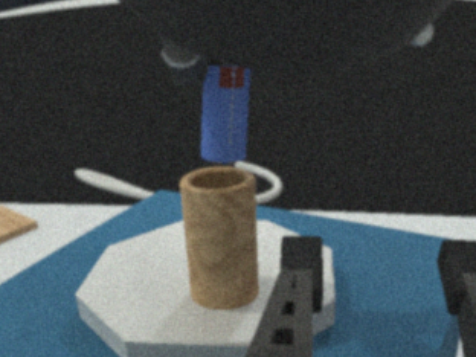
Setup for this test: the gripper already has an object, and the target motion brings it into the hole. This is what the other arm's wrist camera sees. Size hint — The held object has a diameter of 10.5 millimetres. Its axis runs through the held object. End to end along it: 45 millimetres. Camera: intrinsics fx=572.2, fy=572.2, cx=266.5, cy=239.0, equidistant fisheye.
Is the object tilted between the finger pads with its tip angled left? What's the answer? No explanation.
yes
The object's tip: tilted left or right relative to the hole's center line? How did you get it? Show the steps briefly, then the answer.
Tip at x=223, y=157
20 mm back along its center line: x=226, y=74
If it were straight, that would be at x=219, y=74
The difference has a component of 7.8 px right
At about 4.37 px/mm, that's 7.8 / 4.37 = 1.8 mm
Its back end leans asin(1.8 / 20) = 5° that way, so its tip points left
Answer: left
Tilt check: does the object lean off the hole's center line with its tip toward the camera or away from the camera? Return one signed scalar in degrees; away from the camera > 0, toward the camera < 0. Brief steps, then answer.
If it were straight, the object would be seen about 73° from end-on
It's seen about 74° from end-on
Its back end leans 74 - 73 = 1° away from the camera, so its tip points toward the camera
Answer: -1
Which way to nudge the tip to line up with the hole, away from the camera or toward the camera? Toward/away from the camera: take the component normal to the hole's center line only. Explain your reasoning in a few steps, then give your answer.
Tip at x=223, y=157, hole at x=217, y=178
Gap along the axis ≈ 4.2 mm
Pushed straight in, it lands at x=224, y=174
Its miss has a component of 3.7 px away from the camera
Scale that way ≈ 1.36 px/mm
Offset = 3.7 / 1.36 = 2.7 mm
Answer: toward
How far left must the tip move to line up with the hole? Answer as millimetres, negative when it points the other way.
+1.7
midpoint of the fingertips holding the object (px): x=225, y=63
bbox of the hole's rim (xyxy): [189, 169, 245, 188]
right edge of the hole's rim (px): x=245, y=176
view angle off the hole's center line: 71°
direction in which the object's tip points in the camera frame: [-0.06, 0.91, 0.41]
